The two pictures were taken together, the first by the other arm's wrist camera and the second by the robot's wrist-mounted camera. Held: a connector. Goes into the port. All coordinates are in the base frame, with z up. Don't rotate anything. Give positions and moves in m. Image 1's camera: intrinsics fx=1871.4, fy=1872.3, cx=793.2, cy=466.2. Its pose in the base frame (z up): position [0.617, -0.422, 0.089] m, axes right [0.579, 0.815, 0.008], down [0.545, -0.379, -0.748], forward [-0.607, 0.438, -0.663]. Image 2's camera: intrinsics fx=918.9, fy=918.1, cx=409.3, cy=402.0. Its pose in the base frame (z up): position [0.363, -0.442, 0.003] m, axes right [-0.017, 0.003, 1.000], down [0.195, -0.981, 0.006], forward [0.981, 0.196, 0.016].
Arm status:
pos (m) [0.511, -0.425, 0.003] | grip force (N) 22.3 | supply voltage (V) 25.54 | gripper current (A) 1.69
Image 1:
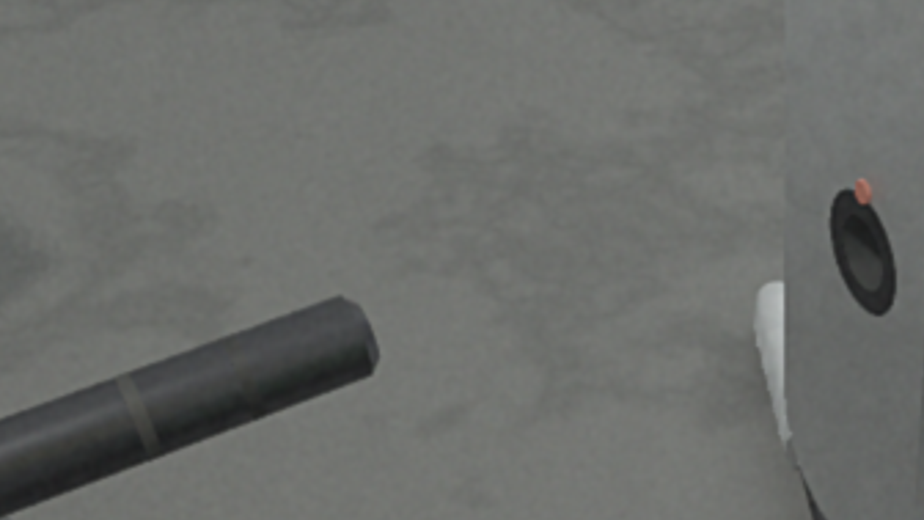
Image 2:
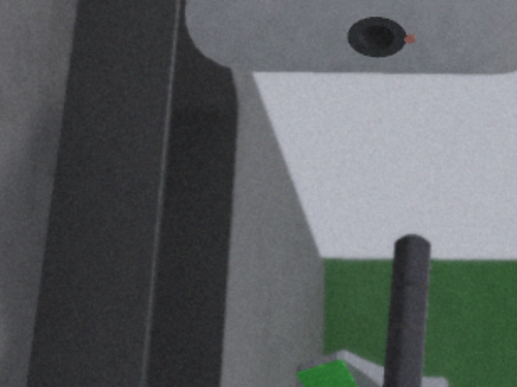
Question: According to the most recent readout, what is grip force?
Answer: 22.3 N
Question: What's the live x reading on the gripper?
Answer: 0.511
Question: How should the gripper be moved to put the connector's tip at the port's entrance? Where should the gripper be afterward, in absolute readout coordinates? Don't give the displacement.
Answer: [0.516, -0.384, -0.004]
